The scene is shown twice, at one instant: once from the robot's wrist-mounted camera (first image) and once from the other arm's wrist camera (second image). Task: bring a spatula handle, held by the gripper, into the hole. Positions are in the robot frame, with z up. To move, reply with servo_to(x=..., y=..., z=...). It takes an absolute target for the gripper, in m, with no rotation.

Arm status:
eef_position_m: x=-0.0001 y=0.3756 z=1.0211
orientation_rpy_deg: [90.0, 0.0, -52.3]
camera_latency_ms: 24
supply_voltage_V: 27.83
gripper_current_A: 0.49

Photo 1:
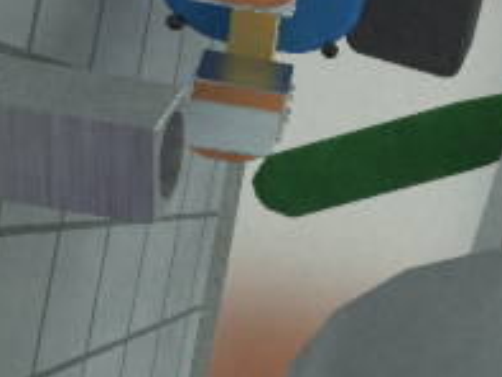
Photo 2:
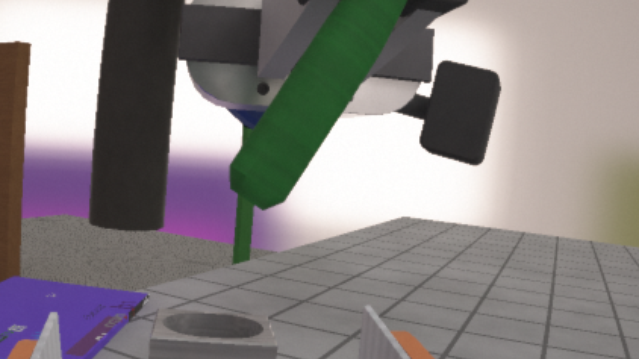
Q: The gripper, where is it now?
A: x=-0.0001 y=0.3756 z=1.0211
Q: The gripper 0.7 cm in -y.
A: servo_to(x=-0.0001, y=0.3686, z=1.0211)
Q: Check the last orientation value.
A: [90.0, 0.0, -52.3]
